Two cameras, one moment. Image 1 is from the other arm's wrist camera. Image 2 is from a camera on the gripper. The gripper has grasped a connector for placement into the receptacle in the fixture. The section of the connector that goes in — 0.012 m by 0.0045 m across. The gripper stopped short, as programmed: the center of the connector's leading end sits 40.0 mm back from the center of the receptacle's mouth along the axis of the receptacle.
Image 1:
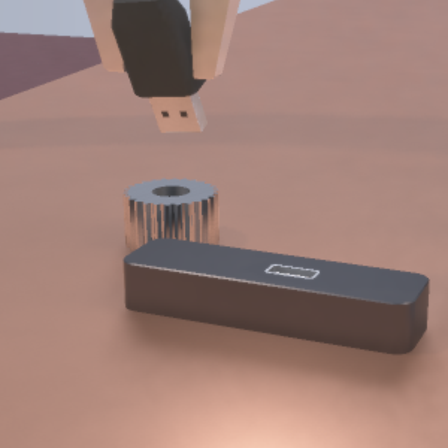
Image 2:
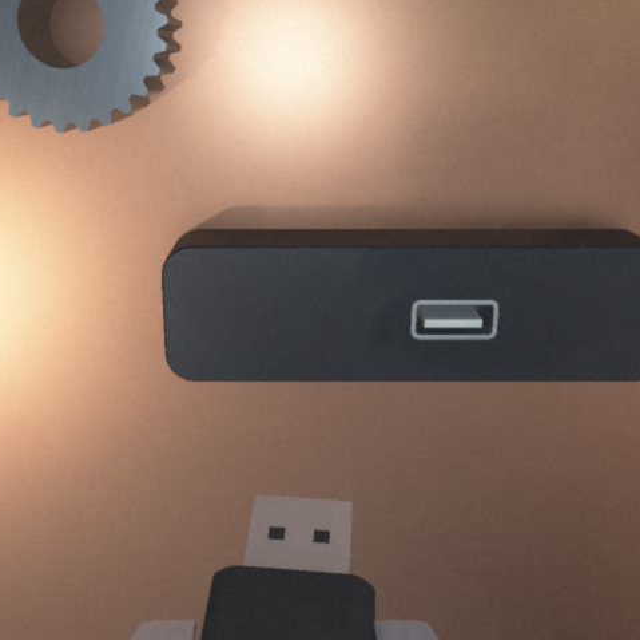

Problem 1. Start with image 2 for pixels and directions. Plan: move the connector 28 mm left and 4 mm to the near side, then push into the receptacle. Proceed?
Not yet. That move goes the wrong way. Tilt the connector's back end 12 degrees right and 18 degrees to the near side, pivoting on its tip. Shift the connector 28 mm right and 4 mm to the near side. Then guide it straight in.
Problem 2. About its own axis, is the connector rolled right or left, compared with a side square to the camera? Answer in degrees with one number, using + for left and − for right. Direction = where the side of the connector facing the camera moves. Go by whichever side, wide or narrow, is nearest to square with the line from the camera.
5
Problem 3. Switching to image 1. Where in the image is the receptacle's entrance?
(292, 271)
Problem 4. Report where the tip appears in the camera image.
(184, 128)
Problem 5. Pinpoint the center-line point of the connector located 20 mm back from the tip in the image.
(161, 59)
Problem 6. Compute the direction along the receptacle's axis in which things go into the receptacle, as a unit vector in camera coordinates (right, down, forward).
[-0.01, 0.94, 0.34]
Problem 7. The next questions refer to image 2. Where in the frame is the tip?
(303, 508)
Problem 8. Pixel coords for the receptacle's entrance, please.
(454, 319)
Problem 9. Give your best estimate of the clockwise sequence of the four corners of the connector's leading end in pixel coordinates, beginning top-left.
(254, 493), (352, 500), (351, 523), (256, 516)
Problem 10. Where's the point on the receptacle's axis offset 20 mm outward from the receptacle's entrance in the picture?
(481, 361)
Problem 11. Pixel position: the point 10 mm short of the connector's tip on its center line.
(295, 577)
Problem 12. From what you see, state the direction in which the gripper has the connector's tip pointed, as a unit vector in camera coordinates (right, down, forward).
[0.10, -0.61, 0.78]
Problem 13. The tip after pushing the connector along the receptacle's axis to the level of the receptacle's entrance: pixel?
(299, 386)
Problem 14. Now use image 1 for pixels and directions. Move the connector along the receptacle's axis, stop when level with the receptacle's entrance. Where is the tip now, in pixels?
(188, 273)
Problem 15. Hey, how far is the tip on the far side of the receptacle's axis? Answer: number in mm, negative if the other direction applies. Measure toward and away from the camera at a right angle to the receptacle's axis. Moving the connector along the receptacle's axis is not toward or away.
0
